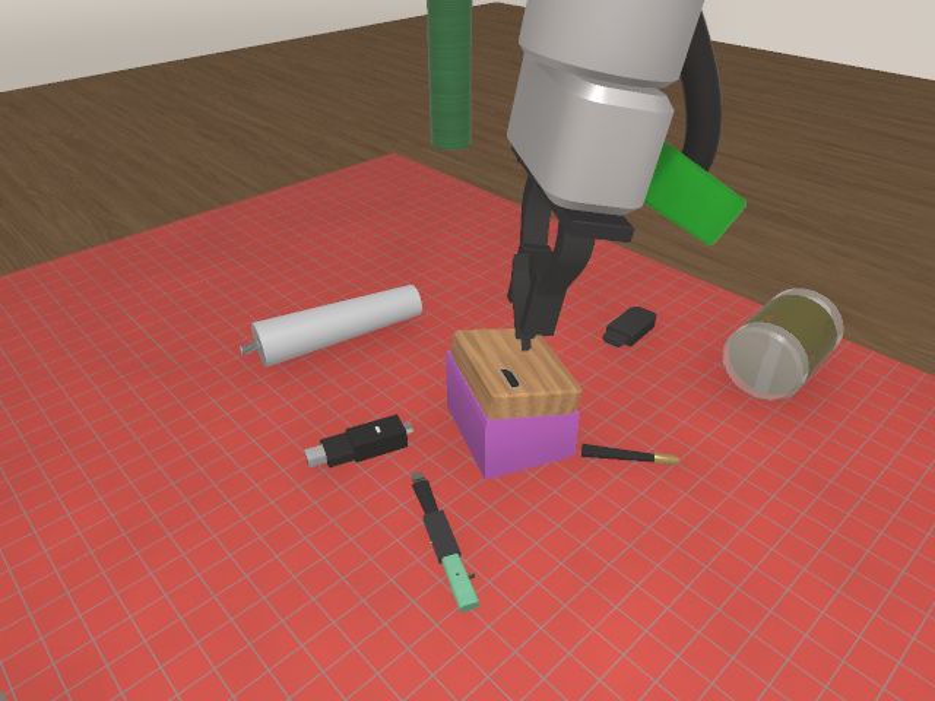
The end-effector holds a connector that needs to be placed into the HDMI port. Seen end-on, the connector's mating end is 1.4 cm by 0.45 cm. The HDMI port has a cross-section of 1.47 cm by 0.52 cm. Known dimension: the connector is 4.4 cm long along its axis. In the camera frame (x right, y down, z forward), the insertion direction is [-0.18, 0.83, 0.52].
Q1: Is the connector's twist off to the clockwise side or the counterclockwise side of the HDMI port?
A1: clockwise

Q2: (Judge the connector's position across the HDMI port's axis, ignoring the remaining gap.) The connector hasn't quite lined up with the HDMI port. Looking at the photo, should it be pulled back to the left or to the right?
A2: It should be pulled back to the left.

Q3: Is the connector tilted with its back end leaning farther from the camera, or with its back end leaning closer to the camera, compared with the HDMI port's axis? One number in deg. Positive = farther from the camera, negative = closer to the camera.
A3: -9

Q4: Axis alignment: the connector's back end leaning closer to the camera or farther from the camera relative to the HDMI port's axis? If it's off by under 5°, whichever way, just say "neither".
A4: closer

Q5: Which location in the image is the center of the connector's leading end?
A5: (526, 342)

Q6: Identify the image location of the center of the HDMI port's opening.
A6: (510, 378)

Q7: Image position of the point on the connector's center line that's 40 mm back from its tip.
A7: (521, 270)

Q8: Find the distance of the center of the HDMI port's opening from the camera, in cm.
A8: 34.3 cm

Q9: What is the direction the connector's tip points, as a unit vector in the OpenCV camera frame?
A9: [0.11, 0.78, 0.61]

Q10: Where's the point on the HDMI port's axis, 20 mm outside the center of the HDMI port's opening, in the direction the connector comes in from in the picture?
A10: (519, 343)

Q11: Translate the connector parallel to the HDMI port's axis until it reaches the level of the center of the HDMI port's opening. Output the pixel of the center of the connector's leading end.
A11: (516, 379)
